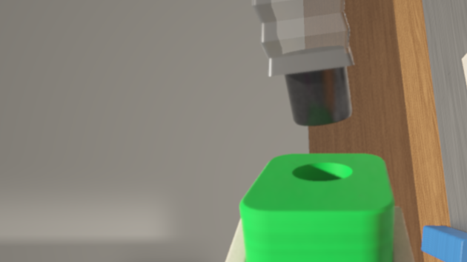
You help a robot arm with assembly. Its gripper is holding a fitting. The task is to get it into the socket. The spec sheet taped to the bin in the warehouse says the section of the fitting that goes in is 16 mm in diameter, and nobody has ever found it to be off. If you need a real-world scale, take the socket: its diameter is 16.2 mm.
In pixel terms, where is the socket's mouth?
(322, 171)

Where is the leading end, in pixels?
(323, 117)

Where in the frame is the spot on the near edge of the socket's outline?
(322, 181)

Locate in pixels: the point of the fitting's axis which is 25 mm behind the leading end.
(306, 16)

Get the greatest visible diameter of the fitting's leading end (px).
56 px

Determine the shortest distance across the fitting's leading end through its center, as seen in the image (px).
14 px

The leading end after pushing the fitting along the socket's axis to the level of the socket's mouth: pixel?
(324, 165)

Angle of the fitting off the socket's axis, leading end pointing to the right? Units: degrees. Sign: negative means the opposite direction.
7

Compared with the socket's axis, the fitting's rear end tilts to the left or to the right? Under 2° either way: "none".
Left

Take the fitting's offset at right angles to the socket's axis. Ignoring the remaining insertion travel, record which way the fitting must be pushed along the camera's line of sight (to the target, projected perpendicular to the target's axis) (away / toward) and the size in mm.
Toward, 5.6 mm

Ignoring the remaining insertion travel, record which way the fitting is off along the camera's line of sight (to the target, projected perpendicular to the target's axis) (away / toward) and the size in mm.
Away, 5.6 mm

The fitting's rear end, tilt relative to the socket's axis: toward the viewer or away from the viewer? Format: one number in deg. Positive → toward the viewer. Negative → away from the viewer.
4
